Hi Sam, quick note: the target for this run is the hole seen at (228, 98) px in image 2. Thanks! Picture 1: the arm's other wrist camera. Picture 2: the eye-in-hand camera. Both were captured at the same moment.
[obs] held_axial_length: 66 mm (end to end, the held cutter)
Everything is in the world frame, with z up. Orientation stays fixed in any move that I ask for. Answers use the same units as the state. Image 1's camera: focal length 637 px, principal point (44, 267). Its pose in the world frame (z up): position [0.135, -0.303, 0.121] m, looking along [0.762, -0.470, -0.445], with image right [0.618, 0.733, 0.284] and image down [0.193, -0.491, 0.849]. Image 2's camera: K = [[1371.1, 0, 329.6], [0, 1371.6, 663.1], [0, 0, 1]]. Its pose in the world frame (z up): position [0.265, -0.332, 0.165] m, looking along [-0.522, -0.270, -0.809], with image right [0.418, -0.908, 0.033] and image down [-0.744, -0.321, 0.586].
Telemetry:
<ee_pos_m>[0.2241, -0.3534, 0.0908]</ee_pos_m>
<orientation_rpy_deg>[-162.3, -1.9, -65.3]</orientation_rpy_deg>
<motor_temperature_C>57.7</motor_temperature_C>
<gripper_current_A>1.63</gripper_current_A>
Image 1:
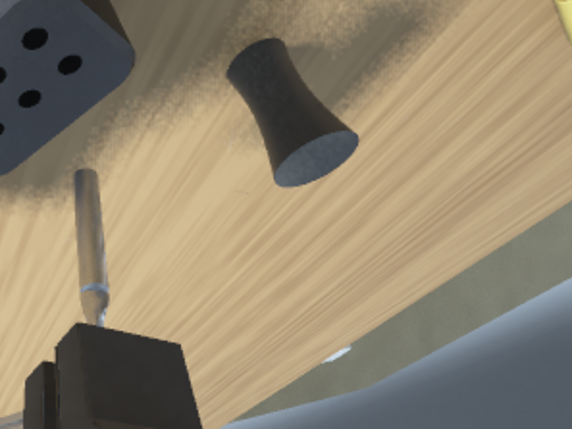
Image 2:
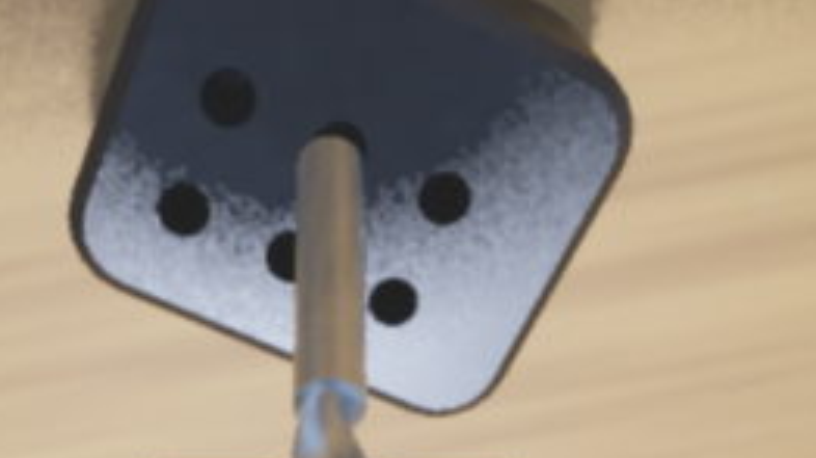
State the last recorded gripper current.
1.63 A
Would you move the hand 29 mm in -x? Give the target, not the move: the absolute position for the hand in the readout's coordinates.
[0.1951, -0.3534, 0.0908]
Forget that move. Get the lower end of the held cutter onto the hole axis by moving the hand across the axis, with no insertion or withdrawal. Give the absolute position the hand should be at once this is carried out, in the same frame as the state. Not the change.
[0.2200, -0.3454, 0.0908]
